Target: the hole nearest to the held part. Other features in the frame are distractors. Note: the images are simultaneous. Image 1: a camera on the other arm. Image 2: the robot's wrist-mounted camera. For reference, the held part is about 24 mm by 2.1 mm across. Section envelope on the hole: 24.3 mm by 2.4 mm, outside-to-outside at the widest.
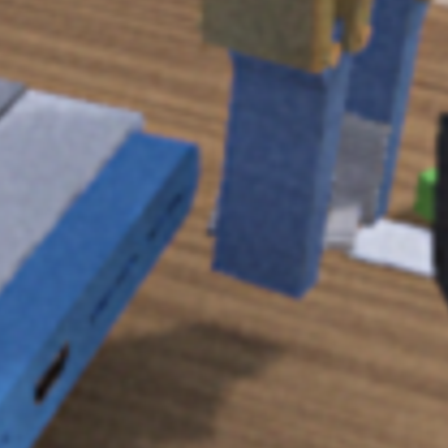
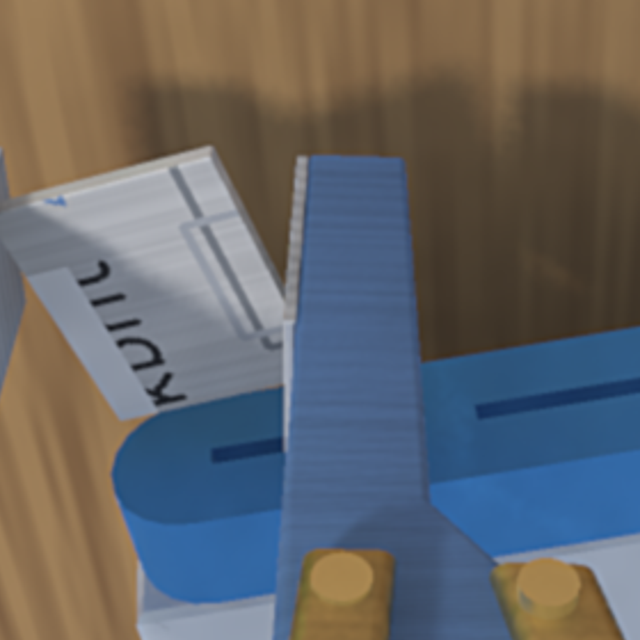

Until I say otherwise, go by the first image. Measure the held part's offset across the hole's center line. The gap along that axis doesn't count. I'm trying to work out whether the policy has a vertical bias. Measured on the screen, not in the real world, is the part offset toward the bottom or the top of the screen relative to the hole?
Top
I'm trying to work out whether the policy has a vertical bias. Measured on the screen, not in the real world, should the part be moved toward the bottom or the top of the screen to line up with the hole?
Bottom
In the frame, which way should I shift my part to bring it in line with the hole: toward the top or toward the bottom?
bottom
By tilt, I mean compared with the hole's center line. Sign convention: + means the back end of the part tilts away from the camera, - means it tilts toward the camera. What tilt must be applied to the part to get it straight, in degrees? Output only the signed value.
-9
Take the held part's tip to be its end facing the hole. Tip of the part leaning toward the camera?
Yes
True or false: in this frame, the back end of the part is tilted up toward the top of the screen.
True
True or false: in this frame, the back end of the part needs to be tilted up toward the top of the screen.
False
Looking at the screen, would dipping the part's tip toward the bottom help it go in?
No
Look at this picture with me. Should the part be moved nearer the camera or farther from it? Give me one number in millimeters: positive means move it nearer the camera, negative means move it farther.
+8.7 mm
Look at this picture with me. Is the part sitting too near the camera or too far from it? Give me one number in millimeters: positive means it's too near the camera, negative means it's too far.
-8.7 mm
